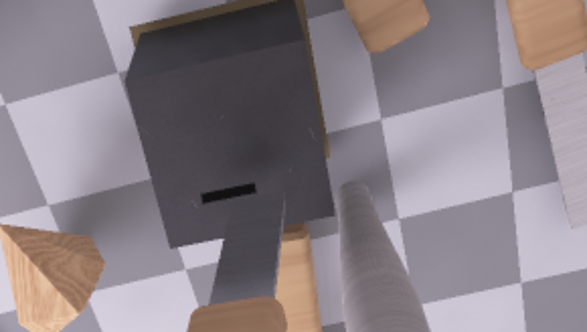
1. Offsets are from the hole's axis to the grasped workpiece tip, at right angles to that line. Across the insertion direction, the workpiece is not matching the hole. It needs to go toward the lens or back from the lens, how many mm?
Back from the lens, 3.1 mm.
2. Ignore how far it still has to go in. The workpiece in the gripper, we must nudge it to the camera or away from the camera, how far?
Away from the camera, 3.1 mm.
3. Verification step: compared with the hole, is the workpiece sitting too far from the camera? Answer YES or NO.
NO
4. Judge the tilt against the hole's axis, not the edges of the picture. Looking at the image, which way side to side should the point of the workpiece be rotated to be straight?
Left
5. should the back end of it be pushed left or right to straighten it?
right
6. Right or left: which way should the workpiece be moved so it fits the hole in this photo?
left
